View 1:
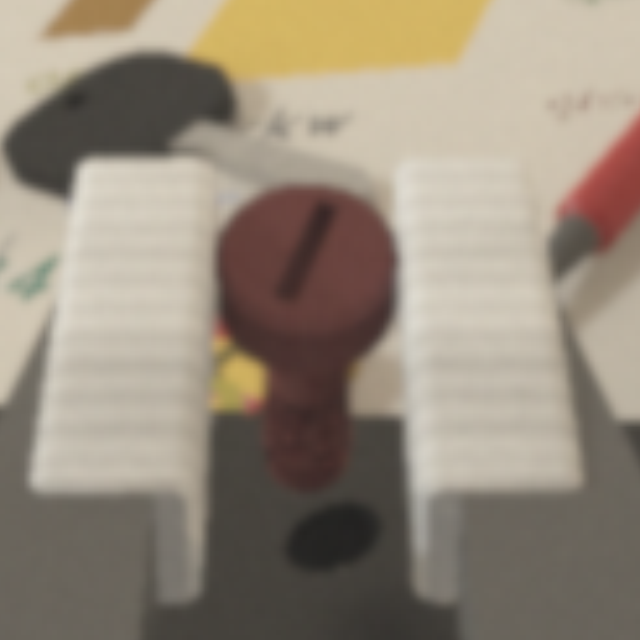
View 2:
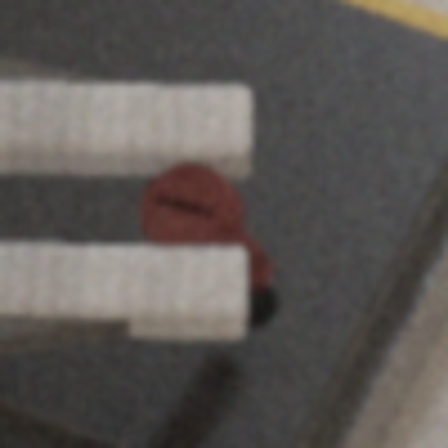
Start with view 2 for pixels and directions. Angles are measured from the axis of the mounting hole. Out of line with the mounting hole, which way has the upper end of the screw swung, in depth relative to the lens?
Toward the lens

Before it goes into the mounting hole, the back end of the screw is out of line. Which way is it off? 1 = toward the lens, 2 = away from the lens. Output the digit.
1

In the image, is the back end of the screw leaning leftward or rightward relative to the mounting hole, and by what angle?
Leftward, 20.2°
